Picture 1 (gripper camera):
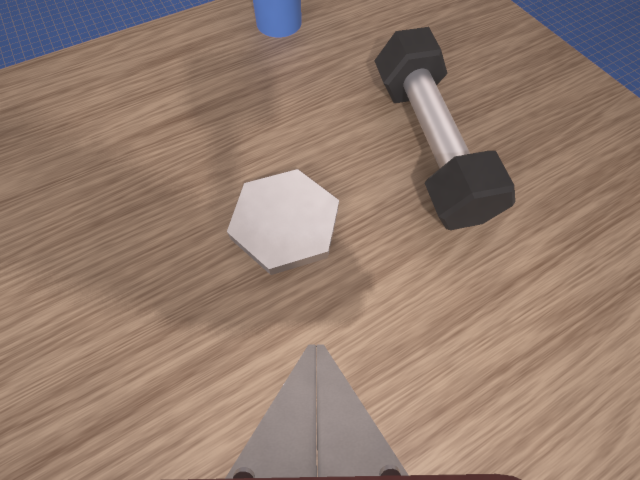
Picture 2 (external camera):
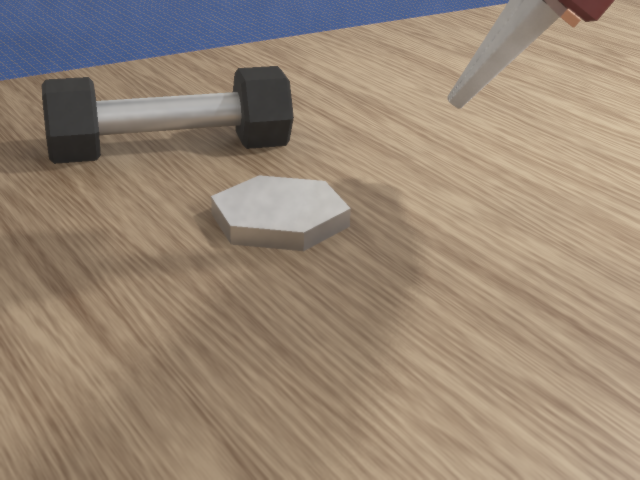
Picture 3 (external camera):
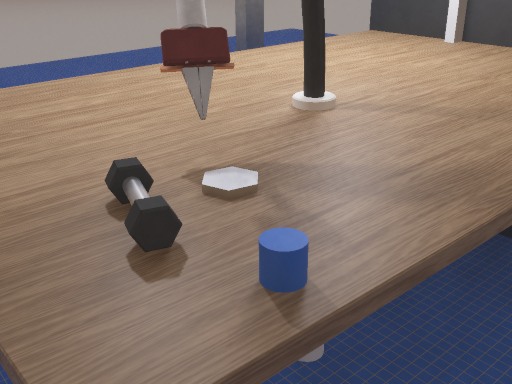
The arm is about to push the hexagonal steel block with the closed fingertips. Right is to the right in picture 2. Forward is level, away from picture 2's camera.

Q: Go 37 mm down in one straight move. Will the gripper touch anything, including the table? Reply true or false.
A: false
